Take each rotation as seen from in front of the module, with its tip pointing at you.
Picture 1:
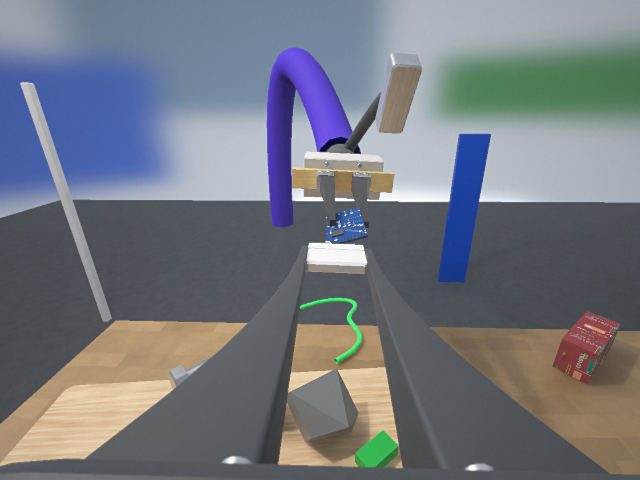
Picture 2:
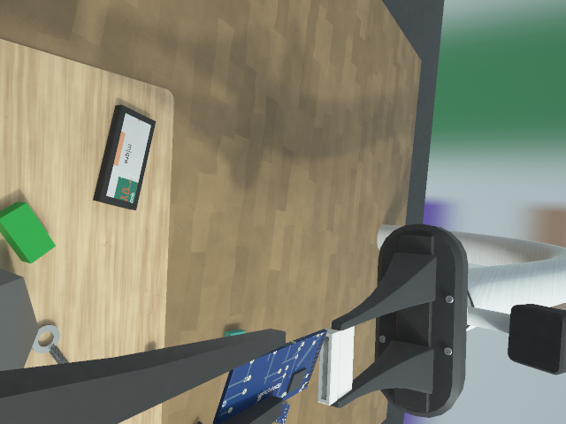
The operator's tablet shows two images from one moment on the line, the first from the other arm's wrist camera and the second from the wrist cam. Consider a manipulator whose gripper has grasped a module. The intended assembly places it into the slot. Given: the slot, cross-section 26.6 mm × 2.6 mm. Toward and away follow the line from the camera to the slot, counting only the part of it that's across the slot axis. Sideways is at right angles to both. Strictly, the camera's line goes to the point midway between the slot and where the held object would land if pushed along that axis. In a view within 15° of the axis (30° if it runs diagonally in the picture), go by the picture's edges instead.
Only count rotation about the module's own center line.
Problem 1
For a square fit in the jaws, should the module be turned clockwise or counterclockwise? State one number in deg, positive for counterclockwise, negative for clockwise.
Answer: -18

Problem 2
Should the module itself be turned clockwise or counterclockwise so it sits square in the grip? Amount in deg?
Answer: clockwise, 18 degrees
